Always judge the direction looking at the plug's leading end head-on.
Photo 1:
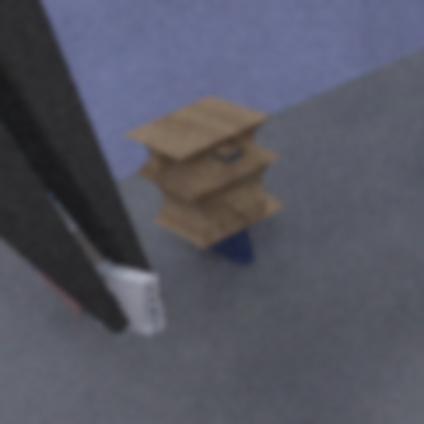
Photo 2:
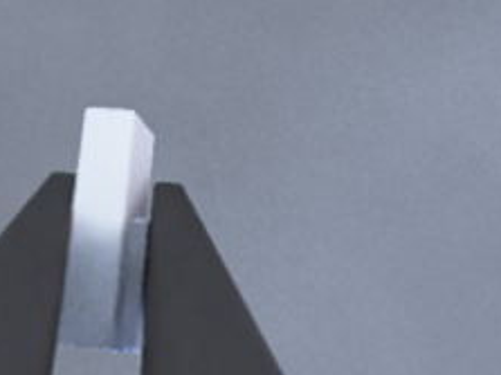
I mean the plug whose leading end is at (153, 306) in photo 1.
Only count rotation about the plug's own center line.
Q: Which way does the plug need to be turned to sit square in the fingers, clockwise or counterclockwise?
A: Counterclockwise

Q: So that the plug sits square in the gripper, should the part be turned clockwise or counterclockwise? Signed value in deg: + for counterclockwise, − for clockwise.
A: 11
